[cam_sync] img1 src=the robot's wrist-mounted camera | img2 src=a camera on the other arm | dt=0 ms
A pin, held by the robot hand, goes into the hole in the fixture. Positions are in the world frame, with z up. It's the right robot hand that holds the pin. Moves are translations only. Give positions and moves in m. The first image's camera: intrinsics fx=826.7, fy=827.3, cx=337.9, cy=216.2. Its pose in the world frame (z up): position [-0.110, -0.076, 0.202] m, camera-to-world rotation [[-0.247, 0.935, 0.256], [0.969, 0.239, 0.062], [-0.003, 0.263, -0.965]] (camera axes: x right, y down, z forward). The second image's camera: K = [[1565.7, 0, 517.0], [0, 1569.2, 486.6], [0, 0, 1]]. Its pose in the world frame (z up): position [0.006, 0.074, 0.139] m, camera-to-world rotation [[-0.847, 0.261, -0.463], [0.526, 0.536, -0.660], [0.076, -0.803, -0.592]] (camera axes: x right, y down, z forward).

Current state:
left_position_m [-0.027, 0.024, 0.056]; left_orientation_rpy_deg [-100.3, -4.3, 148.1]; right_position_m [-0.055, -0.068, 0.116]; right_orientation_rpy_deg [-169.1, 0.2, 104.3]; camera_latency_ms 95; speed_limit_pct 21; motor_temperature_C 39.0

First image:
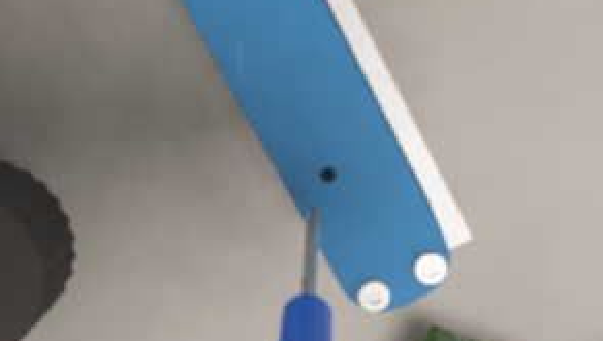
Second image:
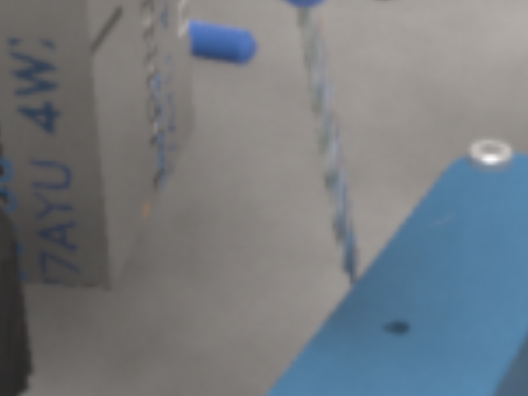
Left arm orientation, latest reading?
[-100.3, -4.3, 148.1]

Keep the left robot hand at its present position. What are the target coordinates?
[-0.027, 0.024, 0.056]
